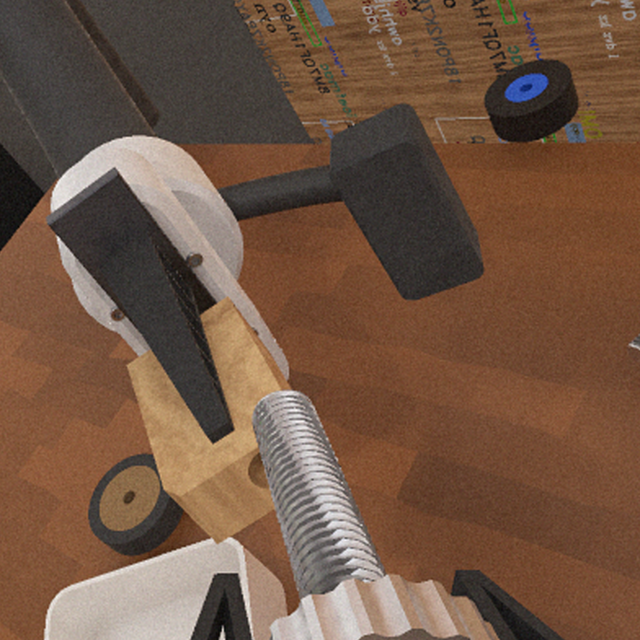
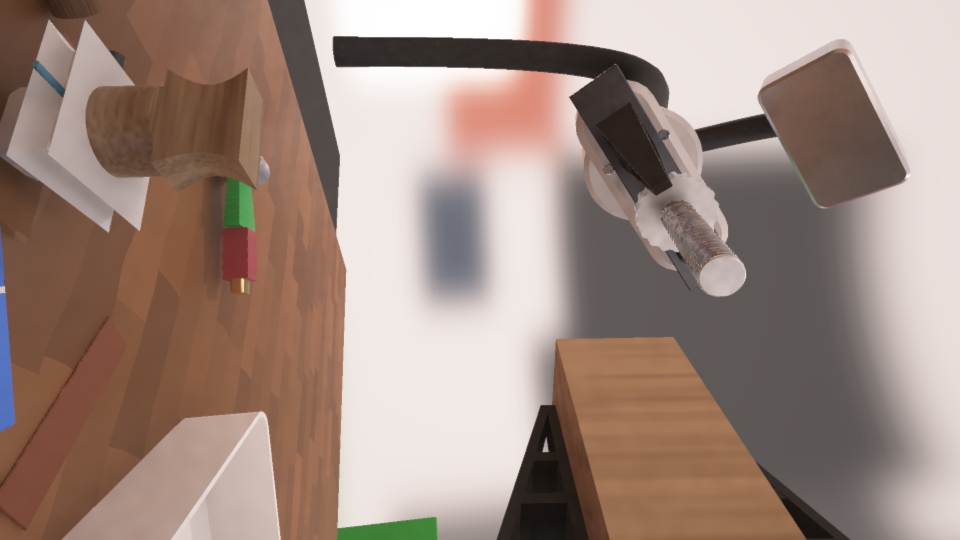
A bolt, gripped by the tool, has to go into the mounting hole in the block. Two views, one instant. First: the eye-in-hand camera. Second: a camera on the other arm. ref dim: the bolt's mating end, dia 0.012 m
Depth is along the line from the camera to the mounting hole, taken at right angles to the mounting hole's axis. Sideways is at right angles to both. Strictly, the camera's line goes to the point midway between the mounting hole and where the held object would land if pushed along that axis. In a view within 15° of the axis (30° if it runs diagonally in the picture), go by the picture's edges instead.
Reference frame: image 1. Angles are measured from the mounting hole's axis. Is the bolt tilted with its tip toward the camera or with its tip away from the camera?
It's tilted 10° with its tip away from the camera.
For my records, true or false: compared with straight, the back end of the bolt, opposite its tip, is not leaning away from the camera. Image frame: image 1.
True
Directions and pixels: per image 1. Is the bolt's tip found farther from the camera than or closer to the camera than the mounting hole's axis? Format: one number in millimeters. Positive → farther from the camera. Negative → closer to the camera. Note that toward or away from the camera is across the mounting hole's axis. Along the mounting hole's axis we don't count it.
-34
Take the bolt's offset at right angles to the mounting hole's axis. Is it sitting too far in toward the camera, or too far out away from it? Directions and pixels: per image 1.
Too far in toward the camera
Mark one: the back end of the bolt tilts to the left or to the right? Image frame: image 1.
left
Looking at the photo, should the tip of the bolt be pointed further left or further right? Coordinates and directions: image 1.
It should be pointed further left.
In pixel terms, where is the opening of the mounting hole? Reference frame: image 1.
[276, 466]
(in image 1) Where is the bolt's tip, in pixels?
[283, 416]
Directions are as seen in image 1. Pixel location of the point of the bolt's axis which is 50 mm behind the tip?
[352, 612]
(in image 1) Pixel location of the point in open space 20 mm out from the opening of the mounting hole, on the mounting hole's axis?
[305, 527]
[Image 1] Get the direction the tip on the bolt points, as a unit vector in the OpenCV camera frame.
[-0.02, -0.42, 0.91]
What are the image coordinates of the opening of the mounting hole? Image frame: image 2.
[614, 373]
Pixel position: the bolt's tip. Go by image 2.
[722, 276]
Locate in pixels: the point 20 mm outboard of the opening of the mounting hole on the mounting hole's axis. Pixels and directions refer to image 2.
[594, 325]
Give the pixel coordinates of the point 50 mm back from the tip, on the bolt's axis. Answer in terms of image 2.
[682, 222]
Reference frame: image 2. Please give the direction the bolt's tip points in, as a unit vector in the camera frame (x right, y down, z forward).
[-0.17, 0.35, -0.92]
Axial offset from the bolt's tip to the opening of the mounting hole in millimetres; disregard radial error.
25 mm
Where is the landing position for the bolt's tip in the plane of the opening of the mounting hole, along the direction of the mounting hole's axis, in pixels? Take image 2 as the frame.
[774, 328]
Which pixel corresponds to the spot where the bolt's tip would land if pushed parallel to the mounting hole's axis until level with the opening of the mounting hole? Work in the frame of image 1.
[245, 347]
